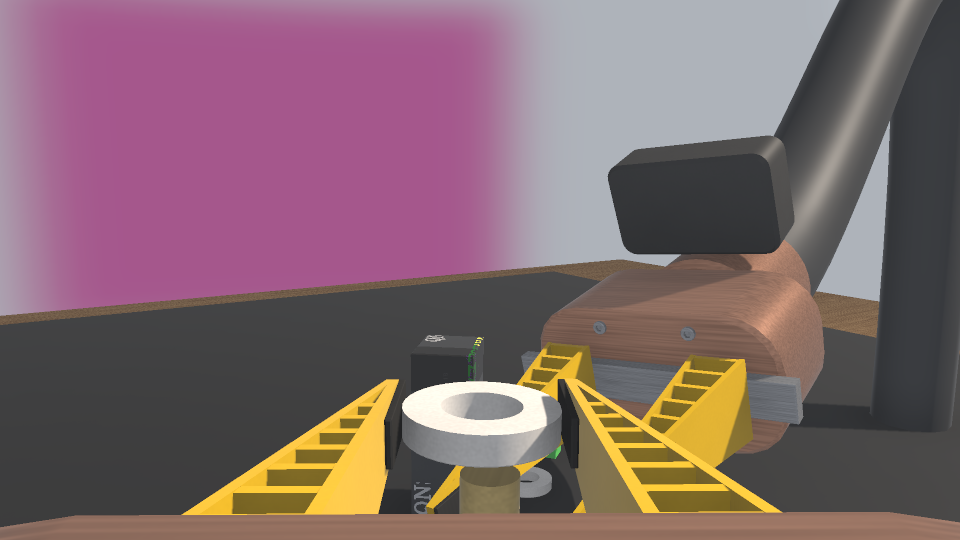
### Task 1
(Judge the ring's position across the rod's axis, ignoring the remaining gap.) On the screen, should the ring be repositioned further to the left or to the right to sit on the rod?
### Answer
It should be repositioned further to the right.
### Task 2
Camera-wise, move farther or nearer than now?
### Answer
Nearer
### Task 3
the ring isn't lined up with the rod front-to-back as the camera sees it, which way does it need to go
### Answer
forward, toward the camera
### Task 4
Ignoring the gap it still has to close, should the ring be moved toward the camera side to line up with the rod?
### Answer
Yes
